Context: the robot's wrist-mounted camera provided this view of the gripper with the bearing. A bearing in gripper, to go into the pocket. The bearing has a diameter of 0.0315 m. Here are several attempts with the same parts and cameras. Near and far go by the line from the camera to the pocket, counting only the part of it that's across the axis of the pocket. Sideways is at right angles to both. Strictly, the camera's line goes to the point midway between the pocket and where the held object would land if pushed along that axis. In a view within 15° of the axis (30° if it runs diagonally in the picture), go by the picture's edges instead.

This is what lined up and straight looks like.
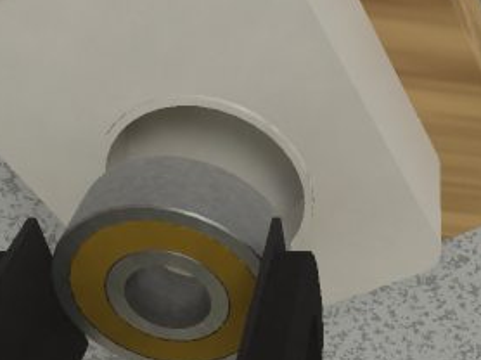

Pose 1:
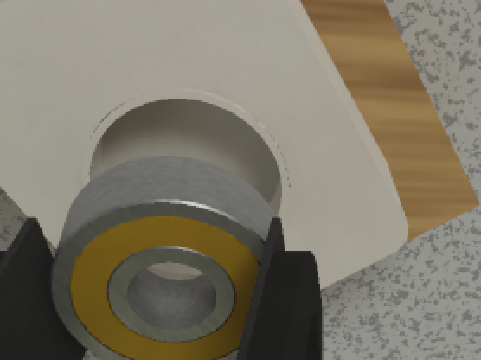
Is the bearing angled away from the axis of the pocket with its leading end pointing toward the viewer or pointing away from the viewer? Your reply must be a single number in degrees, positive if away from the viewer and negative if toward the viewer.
-6.0
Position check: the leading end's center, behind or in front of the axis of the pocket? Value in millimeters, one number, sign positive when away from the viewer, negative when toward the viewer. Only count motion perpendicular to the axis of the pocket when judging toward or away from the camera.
0.0
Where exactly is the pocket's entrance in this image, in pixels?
[188, 189]
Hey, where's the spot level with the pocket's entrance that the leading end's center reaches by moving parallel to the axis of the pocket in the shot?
[188, 189]

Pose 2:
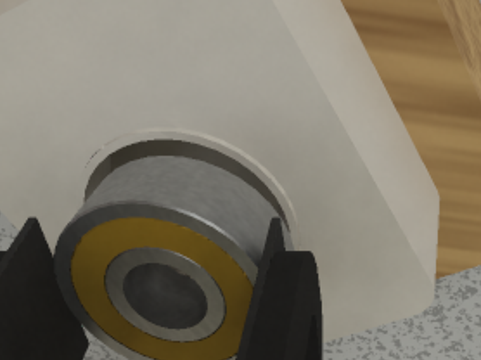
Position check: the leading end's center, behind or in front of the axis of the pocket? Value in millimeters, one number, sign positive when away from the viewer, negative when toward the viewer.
-1.6
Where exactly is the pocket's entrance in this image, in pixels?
[188, 230]
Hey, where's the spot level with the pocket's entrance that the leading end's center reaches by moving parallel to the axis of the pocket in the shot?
[202, 227]

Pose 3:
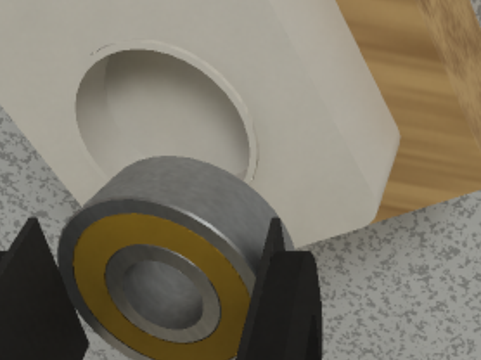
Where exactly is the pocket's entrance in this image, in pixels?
[163, 136]
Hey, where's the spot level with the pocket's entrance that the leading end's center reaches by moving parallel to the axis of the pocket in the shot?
[256, 154]

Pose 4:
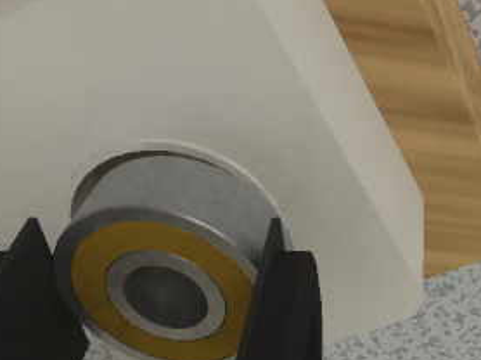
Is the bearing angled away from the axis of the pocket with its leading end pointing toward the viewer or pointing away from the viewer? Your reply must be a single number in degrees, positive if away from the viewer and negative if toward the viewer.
-2.9
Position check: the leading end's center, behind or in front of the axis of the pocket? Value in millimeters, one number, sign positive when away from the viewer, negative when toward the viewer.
-3.4
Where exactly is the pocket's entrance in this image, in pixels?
[177, 239]
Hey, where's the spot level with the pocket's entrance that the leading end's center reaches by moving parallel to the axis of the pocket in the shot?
[198, 229]
